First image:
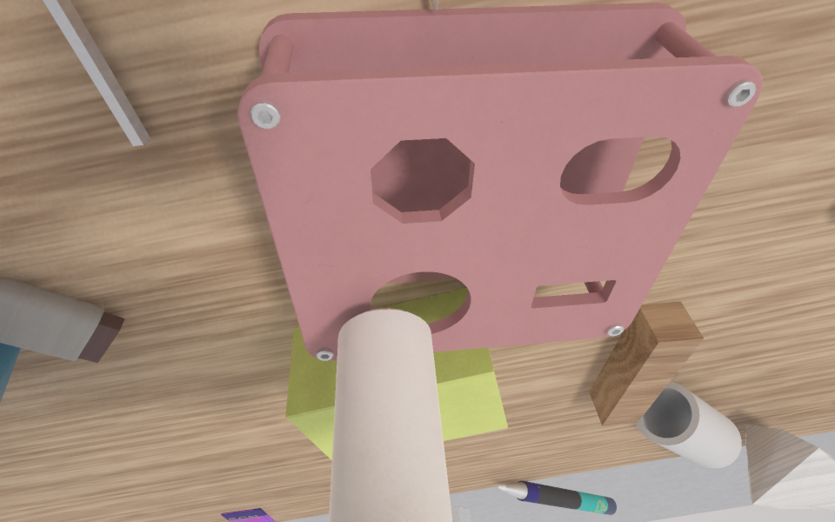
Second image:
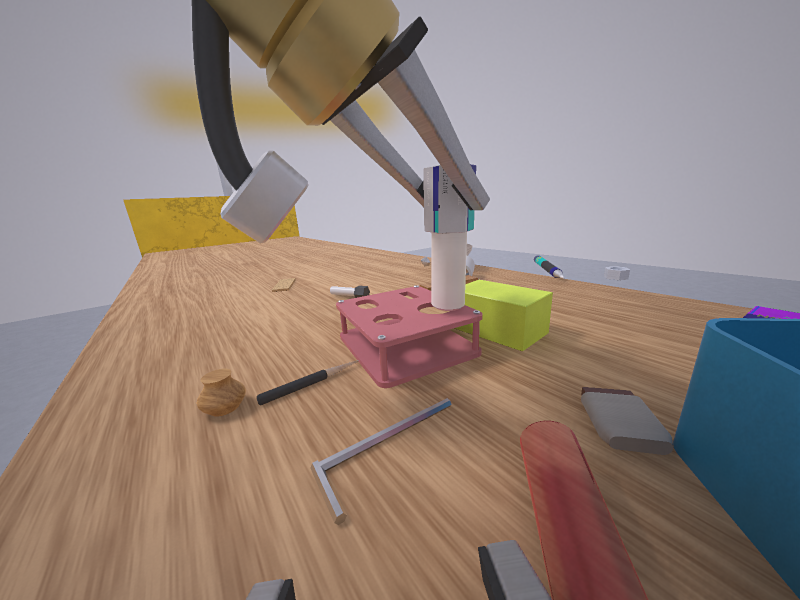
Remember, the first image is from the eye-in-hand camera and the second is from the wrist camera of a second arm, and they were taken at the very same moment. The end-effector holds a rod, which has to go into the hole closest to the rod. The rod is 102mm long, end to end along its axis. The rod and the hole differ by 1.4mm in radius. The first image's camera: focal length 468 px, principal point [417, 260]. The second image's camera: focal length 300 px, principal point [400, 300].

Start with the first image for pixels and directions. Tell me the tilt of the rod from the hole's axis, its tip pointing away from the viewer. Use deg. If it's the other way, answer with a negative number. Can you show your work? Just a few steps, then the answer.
If it were straight, the rod would be seen about 55° from end-on
It's seen about 55° from end-on
Its back end leans 55 - 55 = 0°
So: 0
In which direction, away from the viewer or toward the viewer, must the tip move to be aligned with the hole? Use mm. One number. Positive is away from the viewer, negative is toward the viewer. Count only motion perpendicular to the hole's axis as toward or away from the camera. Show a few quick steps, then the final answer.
The first image: tip at [384, 332], hole at [420, 306]
The second image: tip at [448, 305], hole at [434, 307]
Let g be the gap along the axis, d the offset away from the first image's camera, and s the offset to the right in the first image
s ≈ -10.8 mm
In the first image it looks 5.8 mm out along the axis: 0.79 g + 0.61 d + 0.03 s = 5.8
In the second image it looks 10.7 mm across the axis (right is positive): 0.81 d - 0.58 s = 10.7
Solving: g = 3.5 mm, d = 5.5 mm
So: -5.5
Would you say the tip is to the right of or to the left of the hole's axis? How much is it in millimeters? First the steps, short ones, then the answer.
Tip at [384, 332], hole at [420, 306]
Gap along the axis ≈ 3.6 mm
Pushed straight in, it lands at [384, 322]
Its miss has a component of 37.7 px to the left
Scale that way ≈ 3.5 px/mm
Offset = 37.7 / 3.5 = 10.8 mm
So: 10.8 mm left
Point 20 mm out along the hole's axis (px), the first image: [429, 368]
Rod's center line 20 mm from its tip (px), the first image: [387, 396]
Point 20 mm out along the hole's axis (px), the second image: [434, 284]
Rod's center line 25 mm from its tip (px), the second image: [448, 275]
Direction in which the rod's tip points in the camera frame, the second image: [0.04, 0.94, 0.33]
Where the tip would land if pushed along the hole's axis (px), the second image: [448, 309]
